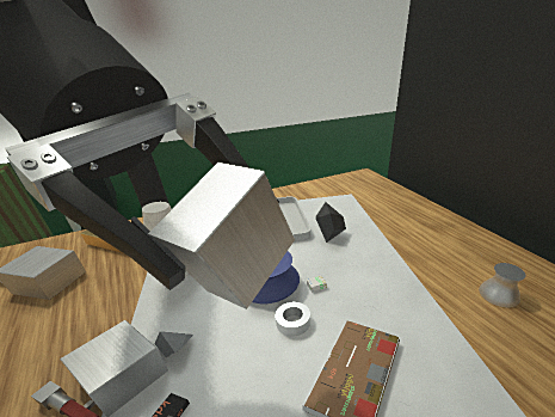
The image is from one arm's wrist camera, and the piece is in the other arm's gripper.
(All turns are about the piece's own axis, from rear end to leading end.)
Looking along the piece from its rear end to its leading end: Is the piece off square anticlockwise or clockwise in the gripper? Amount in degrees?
15.0° clockwise

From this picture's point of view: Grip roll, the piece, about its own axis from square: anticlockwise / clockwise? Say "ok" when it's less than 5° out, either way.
anticlockwise
